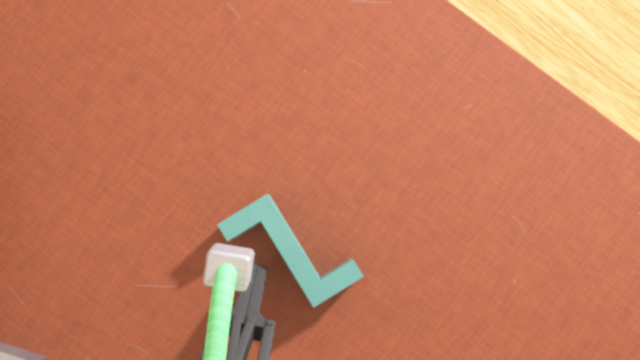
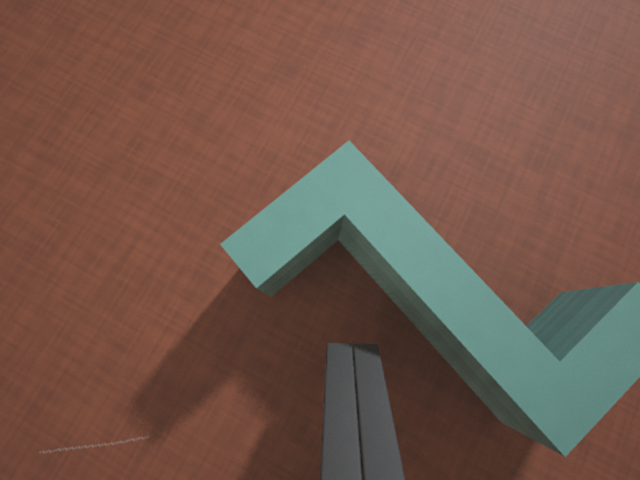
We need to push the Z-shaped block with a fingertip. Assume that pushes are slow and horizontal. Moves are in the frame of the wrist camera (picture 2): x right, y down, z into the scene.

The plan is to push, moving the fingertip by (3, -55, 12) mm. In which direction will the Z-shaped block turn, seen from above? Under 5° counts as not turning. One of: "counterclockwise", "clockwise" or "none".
clockwise

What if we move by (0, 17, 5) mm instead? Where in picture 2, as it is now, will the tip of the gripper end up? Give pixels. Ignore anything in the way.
(349, 412)

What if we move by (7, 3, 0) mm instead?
(374, 374)
